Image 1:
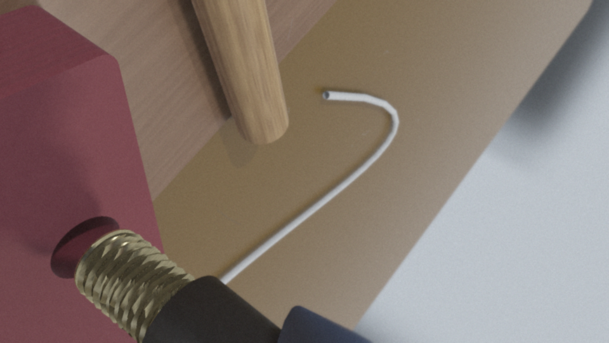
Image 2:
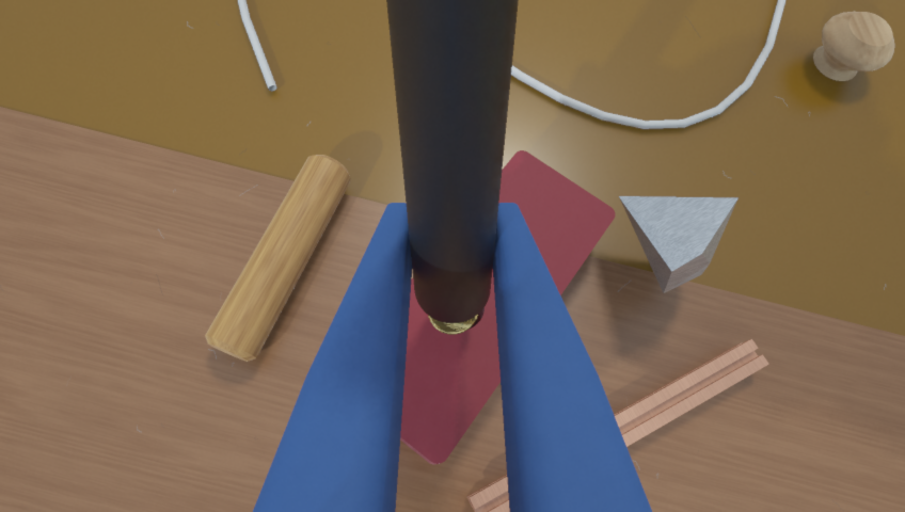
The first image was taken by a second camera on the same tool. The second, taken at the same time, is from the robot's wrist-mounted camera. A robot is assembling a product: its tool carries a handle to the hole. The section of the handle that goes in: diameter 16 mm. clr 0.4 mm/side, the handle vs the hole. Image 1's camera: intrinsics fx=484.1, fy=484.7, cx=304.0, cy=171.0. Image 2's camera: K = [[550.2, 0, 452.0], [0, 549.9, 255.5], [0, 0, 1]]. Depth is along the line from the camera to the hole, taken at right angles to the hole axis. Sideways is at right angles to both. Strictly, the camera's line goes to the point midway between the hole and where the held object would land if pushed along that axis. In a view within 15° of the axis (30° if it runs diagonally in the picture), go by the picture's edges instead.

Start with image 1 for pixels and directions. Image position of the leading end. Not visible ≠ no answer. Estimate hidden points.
(106, 259)
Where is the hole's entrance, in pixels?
(87, 247)
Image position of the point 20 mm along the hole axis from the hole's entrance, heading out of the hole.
(142, 302)
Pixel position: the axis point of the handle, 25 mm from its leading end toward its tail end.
(191, 328)
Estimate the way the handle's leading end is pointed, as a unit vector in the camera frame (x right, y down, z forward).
[-0.80, -0.45, 0.40]
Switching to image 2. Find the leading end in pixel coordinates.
(452, 309)
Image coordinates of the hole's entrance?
(459, 305)
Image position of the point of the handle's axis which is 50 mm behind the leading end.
(452, 247)
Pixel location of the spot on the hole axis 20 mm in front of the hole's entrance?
(464, 286)
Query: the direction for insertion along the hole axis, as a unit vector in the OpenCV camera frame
[-0.07, 0.36, 0.93]
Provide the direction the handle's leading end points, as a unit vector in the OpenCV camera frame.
[0.00, 0.37, 0.93]
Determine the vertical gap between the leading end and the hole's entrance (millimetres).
9.4 mm
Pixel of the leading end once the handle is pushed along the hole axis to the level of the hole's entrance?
(450, 317)
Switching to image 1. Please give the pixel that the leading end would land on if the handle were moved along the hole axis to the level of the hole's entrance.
(80, 234)
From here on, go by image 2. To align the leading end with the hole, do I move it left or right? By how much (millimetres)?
right, 1.7 mm
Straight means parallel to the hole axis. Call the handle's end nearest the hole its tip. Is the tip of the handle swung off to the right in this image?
Yes.
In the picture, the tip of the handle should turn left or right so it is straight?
left
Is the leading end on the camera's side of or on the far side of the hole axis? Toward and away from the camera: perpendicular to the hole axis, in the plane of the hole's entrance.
camera's side
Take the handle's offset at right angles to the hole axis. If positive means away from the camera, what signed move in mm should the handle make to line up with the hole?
+4.7 mm
